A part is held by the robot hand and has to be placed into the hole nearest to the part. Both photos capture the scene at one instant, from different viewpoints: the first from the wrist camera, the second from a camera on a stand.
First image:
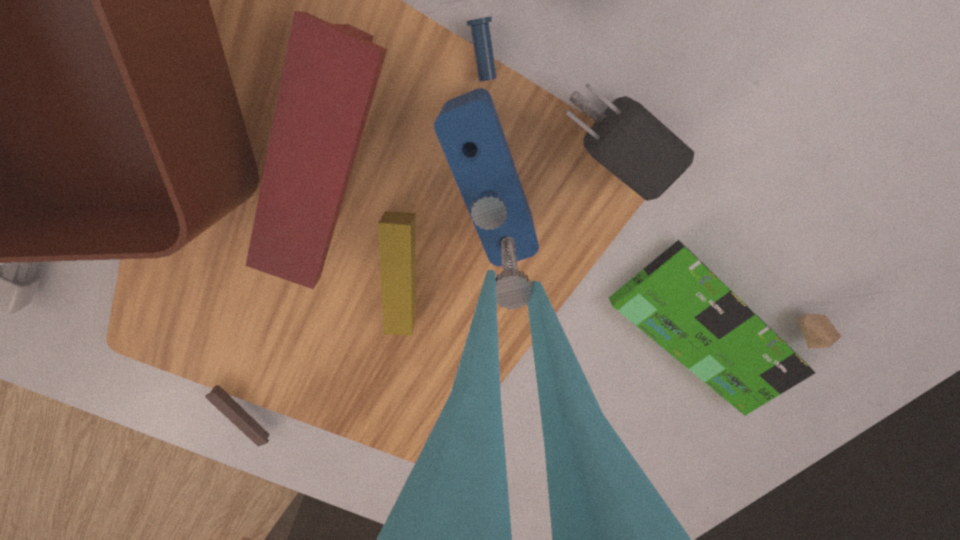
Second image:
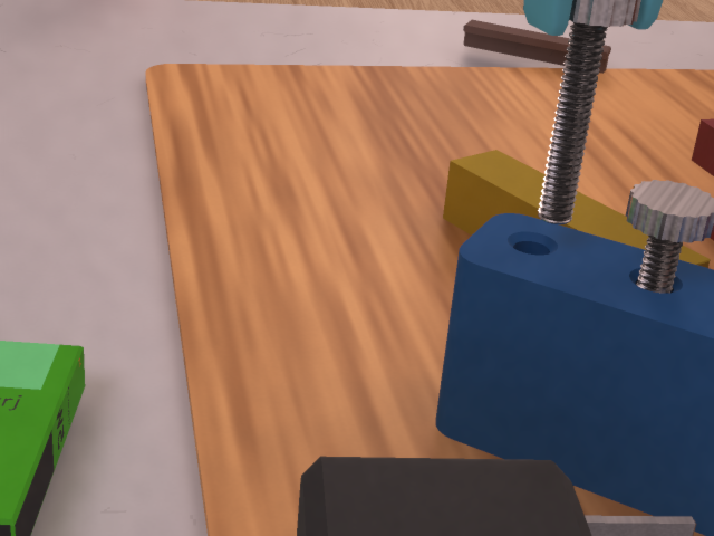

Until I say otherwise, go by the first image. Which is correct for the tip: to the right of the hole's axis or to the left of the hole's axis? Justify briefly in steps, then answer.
Tip at [507, 242], hole at [506, 244]
Gap along the axis ≈ 6.8 mm
Pushed straight in, it lands at [507, 236]
Its miss has a component of 1.8 px to the right
Scale that way ≈ 2.24 px/mm
Offset = 1.8 / 2.24 = 0.8 mm
=> right
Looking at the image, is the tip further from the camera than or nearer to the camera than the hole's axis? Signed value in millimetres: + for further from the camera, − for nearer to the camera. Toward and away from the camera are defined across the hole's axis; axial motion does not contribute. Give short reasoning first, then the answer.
The first image: tip at [507, 242], hole at [506, 244]
The second image: tip at [554, 217], hole at [532, 243]
Let g be the gap along the axis, d the offset away from the first image's camera, and s the offset to the right in the first image
s ≈ 0.8 mm
In the first image it looks -0.6 mm out along the axis: 0.44 g + 0.9 d = -0.6
In the second image it looks 4.9 mm out along the axis: 0.9 g + 0.23 d - 0.37 s = 4.9
Solving: g = 6.8 mm, d = -4.0 mm
=> -4.0
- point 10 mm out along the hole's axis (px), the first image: [506, 254]
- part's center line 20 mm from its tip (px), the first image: [509, 265]
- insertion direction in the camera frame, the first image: [0.02, -0.48, 0.88]
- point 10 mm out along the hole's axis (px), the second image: [541, 191]
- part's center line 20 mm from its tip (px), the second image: [574, 108]
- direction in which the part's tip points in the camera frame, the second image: [-0.08, 0.88, 0.47]
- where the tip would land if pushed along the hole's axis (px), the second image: [548, 252]
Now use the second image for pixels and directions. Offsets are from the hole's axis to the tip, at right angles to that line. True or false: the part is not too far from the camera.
True
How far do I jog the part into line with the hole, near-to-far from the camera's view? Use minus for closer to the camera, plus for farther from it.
+2.7 mm
